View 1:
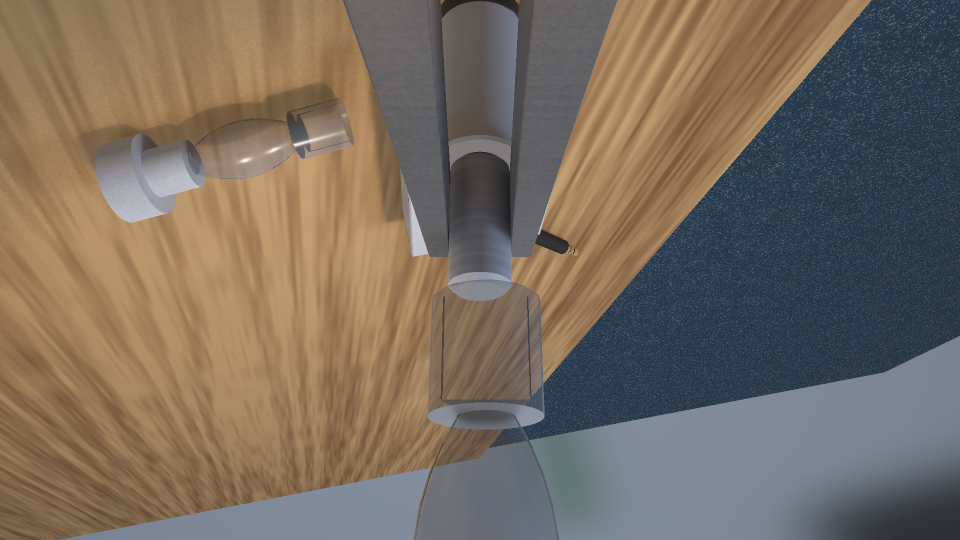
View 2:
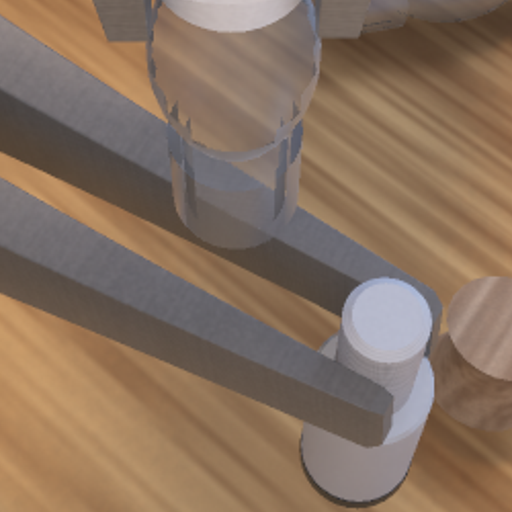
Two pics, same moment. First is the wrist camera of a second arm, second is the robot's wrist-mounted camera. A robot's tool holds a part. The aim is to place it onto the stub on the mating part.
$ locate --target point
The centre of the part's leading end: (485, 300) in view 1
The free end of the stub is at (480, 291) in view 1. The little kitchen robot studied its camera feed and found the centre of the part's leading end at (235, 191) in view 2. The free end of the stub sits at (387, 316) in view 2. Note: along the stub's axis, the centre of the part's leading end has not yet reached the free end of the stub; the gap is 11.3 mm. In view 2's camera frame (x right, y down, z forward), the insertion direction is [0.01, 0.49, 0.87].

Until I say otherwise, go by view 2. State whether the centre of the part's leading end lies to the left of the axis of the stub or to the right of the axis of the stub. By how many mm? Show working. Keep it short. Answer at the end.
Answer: Leading end at (235, 191), stub at (387, 316)
Gap along the axis ≈ 11.3 mm
Pushed straight on, it lands at (236, 228)
Its miss has a component of 159.0 px to the left
Scale that way ≈ 7.67 px/mm
Offset = 159.0 / 7.67 = 20.7 mm
Answer: left, 20.7 mm

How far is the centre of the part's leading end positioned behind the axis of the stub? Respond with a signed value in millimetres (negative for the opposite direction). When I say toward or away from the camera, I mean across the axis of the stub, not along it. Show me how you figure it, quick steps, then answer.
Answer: View 2: leading end at (235, 191), stub at (387, 316)
View 1: leading end at (485, 300), stub at (480, 291)
Let g be the gap along the axis, d the offset away from view 2's camera, and s the offset to the right in view 2
s ≈ -20.7 mm
In view 2 it looks 10.3 mm out along the axis: 0.36 g + 0.92 d + 0.14 s = 10.3
In view 1 it looks 1.4 mm out along the axis: 0.92 g - 0.16 d + 0.36 s = 1.4
Solving: g = 11.3 mm, d = 9.9 mm
Answer: 9.9
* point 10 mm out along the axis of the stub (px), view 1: (480, 343)
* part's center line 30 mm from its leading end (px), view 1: (486, 519)
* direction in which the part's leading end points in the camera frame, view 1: [0.00, -0.91, 0.42]
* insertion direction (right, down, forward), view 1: [0.00, -0.91, 0.42]
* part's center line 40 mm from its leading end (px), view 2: (233, 25)
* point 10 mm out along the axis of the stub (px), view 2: (394, 287)
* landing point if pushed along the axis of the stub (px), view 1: (485, 231)
